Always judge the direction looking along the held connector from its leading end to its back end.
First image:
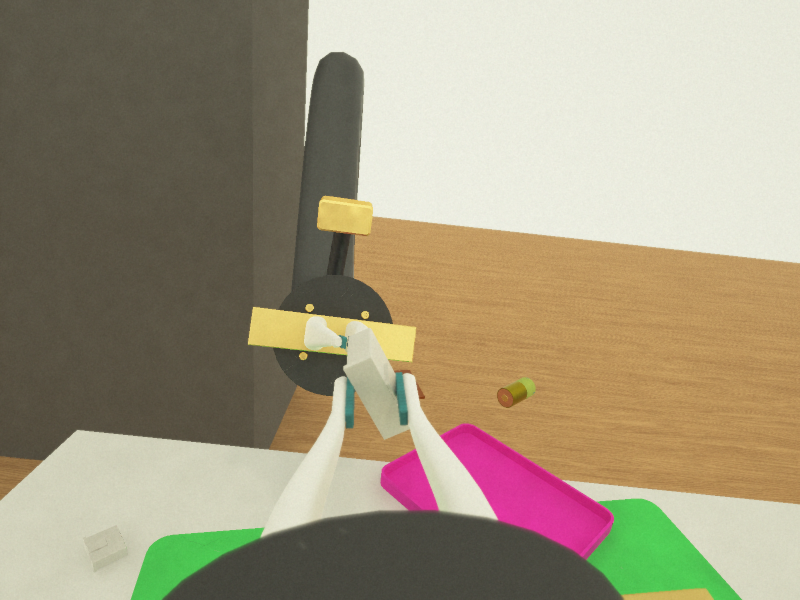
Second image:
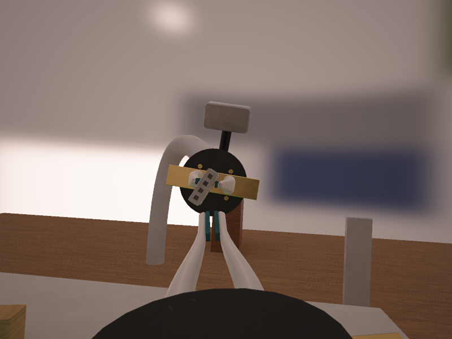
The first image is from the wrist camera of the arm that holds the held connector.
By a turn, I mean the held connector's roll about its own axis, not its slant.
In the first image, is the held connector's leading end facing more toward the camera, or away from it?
away
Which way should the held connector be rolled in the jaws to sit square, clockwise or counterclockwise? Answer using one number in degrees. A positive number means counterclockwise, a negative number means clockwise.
+23
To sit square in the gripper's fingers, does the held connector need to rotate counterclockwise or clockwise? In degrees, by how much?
counterclockwise, 23 degrees
